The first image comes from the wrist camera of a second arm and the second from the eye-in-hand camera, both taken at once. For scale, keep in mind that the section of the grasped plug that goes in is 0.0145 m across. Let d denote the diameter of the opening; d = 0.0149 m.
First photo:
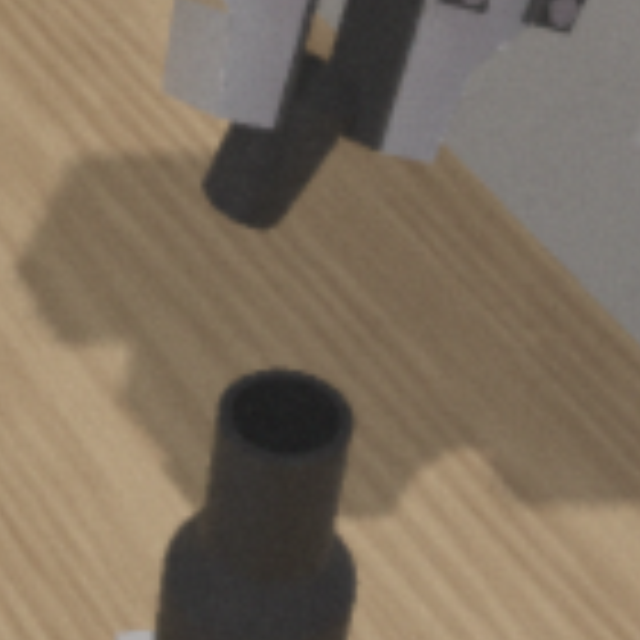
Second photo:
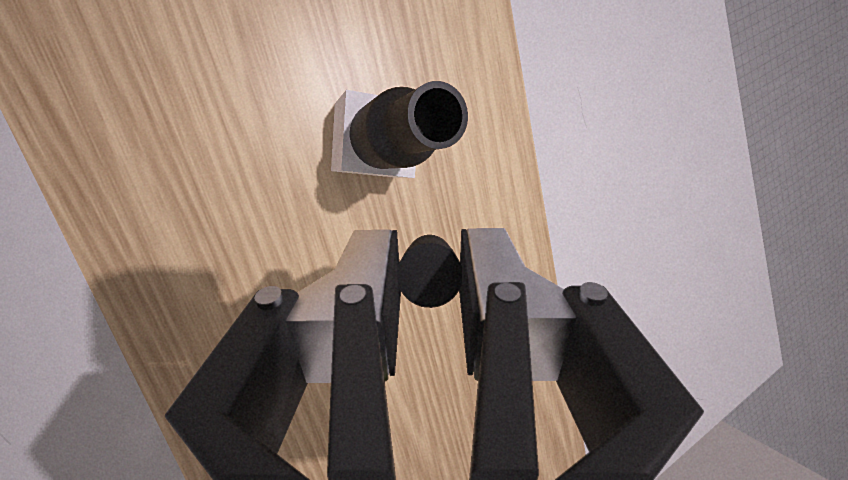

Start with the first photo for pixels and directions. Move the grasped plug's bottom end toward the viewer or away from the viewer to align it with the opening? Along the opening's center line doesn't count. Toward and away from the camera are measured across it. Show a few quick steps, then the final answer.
The first photo: leading end at x=241, y=200, opening at x=285, y=416
The second photo: leading end at x=429, y=256, opening at x=438, y=115
Let g be the gap along the axis, d the offset away from the first photo's camera, and s the offset to the right in the first photo
s ≈ -10.4 mm
In the first photo it looks 30.2 mm out along the axis: 0.72 g + 0.7 d + 0.02 s = 30.2
In the second photo it looks -14.8 mm out along the axis: 0.41 g - 0.61 d - 0.68 s = -14.8
Solving: g = 4.5 mm, d = 38.9 mm
Final answer: toward

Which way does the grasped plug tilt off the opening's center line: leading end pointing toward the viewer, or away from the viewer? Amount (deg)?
toward, 7°

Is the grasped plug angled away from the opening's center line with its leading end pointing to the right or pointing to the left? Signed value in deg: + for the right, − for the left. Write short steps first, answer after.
Leading end at x=241, y=200
20 mm back along its center line: x=305, y=93
If it were straight, that would be at x=256, y=90
The difference has a component of 49.2 px to the right
At about 7.16 px/mm, that's 49.2 / 7.16 = 6.9 mm
Its tail end leans asin(6.9 / 20) = 20° that way, so its leading end points to the left
Final answer: -20
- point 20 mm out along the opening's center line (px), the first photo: x=302, y=307
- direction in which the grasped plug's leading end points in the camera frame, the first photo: [-0.37, 0.68, 0.63]
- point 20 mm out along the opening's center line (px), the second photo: x=471, y=103
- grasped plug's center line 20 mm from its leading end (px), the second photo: x=429, y=273
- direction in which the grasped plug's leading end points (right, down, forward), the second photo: [0.01, -0.15, 0.99]
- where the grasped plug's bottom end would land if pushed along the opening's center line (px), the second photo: x=424, y=253
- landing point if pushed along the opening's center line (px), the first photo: x=238, y=223
